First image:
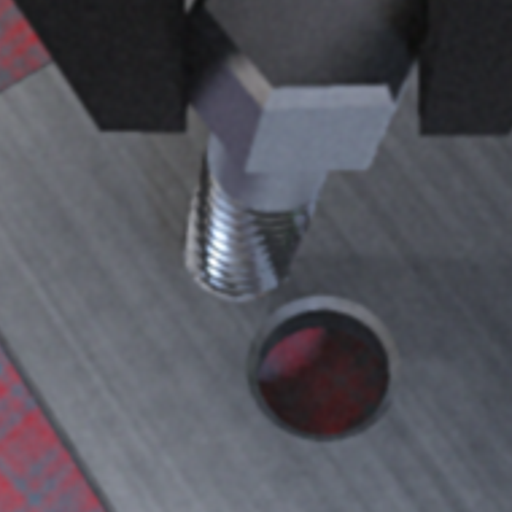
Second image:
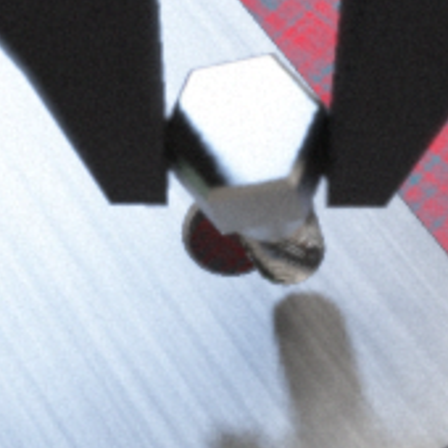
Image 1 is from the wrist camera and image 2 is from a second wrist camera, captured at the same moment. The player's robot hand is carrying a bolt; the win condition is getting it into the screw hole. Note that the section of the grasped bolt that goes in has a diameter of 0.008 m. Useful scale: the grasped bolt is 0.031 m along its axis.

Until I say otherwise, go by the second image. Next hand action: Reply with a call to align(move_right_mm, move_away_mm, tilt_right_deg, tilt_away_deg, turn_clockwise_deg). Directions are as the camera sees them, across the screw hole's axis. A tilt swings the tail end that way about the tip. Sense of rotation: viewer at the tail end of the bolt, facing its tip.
align(-6.2, 5.5, 9, 4, 0)
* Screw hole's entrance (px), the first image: x=323, y=367
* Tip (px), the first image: x=237, y=252
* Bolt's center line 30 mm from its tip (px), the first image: x=313, y=10
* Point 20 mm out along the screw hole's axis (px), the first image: x=328, y=258
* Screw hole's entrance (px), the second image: x=230, y=231
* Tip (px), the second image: x=287, y=250
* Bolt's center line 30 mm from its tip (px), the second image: x=240, y=126
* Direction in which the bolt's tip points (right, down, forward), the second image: [0.24, 0.35, 0.91]
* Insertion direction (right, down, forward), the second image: [0.07, 0.42, 0.91]
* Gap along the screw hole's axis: 7.5 mm
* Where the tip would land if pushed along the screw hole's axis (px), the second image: x=285, y=279
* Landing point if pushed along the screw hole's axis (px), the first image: x=240, y=292
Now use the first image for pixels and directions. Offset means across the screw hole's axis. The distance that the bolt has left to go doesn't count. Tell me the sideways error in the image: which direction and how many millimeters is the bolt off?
Left, 5.9 mm
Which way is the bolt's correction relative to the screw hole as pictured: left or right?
Right
